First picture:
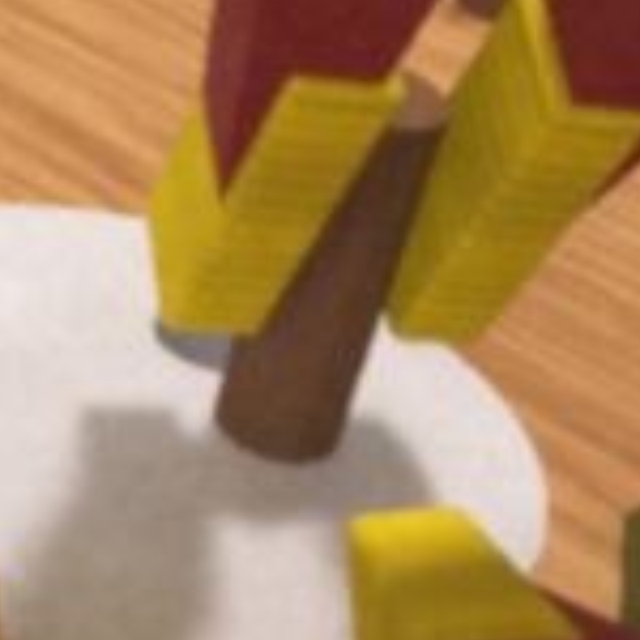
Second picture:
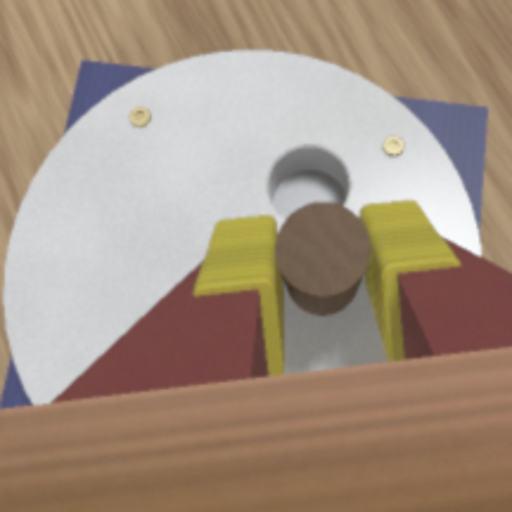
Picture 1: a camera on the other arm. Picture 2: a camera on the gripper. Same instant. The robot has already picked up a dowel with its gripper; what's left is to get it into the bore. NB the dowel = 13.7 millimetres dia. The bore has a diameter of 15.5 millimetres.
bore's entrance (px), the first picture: x=221, y=337
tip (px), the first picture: x=276, y=423
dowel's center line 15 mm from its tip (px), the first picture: x=313, y=305
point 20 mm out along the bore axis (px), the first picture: x=261, y=177
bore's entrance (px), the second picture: x=309, y=184
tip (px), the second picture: x=322, y=278
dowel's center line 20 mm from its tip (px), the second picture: x=322, y=264
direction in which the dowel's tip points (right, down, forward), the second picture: [-0.06, 0.26, 0.96]
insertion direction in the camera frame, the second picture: [-0.05, 0.34, 0.94]
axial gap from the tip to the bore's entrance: 0.7 mm
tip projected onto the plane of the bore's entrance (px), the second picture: x=322, y=279
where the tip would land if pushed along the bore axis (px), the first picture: x=274, y=429

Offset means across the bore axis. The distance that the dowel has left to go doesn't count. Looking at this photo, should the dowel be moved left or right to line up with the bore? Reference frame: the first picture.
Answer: It should be moved left.

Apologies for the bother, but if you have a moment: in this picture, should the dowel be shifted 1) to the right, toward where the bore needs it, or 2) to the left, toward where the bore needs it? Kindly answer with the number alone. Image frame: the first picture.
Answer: 2

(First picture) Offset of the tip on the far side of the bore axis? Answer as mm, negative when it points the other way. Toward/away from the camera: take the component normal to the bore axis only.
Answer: -16.8

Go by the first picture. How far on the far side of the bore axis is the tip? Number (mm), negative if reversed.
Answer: -16.8

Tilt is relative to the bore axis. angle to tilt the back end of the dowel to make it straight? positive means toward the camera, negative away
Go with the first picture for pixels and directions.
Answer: -5°

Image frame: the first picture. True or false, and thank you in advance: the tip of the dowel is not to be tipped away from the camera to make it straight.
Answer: True

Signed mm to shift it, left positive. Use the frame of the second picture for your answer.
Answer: 3.0 mm

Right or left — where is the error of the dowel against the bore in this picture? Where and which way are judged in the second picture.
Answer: Right
